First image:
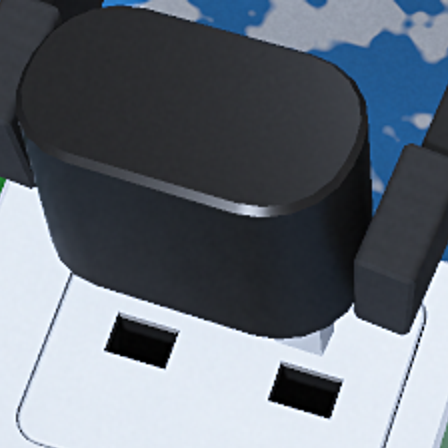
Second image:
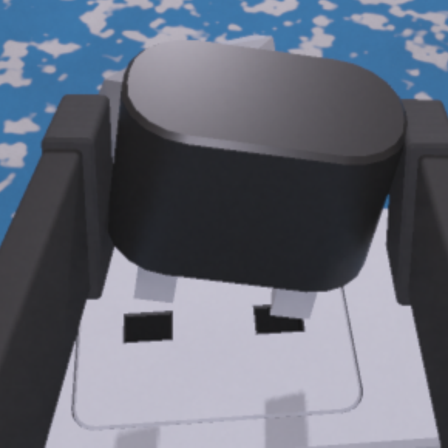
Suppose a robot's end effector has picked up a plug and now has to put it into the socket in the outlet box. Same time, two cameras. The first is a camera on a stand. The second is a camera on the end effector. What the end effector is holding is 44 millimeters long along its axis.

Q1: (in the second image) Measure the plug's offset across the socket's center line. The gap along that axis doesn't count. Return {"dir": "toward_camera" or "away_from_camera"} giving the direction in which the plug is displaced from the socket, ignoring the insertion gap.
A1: {"dir": "toward_camera"}

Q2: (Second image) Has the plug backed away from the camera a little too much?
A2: No

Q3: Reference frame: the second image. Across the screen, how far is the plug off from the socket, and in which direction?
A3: 1.5 mm to the right

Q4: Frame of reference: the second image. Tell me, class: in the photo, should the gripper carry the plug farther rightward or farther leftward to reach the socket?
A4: It should carry it farther leftward.

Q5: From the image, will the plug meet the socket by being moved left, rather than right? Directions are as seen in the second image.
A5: Yes

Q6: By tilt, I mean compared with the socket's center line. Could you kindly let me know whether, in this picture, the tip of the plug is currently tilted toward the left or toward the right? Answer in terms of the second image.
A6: The tip is tilted toward the left.

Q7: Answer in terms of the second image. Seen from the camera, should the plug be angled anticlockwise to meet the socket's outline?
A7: Yes

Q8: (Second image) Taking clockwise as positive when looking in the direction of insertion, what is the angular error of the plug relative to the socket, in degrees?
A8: 6°
